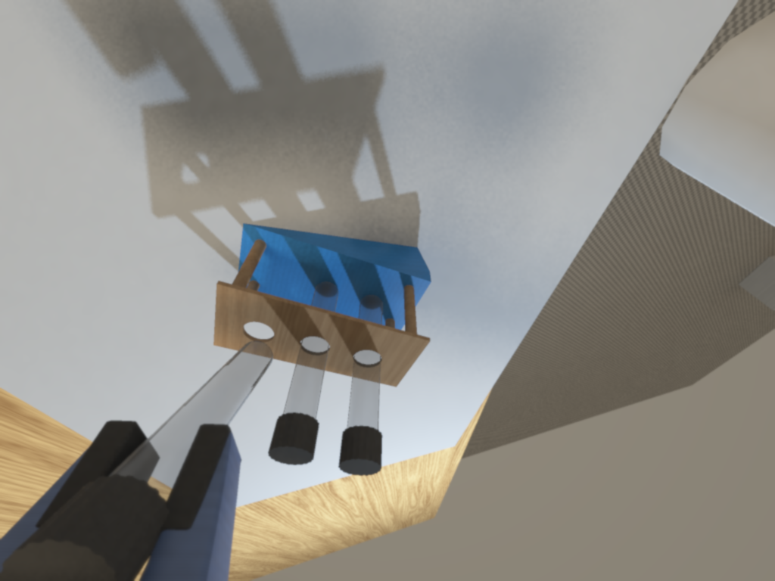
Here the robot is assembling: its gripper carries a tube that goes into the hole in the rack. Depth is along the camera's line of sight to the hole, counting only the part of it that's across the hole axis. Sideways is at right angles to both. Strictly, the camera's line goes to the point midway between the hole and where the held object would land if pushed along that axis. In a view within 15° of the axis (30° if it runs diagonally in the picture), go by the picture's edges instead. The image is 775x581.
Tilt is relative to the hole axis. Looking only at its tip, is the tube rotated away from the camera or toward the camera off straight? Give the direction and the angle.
Away from the camera, 31°

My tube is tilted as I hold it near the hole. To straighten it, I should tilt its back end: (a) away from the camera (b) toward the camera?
a

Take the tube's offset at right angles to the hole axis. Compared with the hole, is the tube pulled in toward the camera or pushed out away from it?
Pulled in

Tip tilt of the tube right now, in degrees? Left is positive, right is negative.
-9°

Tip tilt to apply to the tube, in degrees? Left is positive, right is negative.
+9°

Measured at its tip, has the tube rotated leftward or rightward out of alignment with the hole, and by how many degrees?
Rightward, 9°

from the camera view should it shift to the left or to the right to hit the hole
to the left

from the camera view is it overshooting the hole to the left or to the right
to the right
